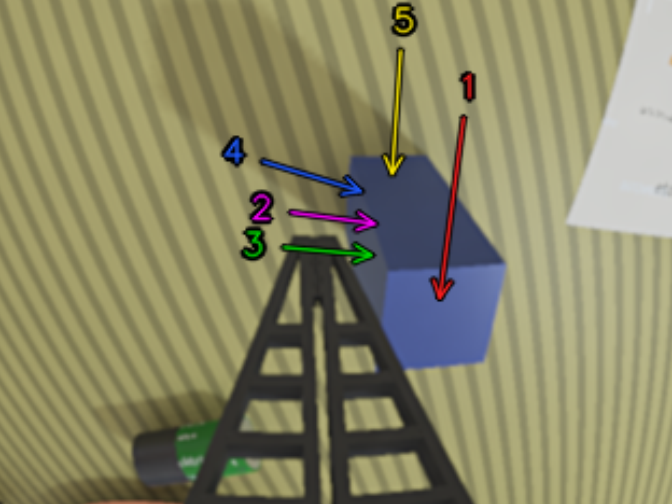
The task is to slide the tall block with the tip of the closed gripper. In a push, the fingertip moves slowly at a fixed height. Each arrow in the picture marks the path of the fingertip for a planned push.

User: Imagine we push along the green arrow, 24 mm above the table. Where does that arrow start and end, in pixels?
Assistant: From (283, 247) to (371, 255)

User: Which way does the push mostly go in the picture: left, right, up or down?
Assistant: right

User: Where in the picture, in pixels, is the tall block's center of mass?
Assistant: (407, 245)

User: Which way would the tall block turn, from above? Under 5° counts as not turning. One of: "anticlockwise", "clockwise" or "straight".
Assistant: anticlockwise
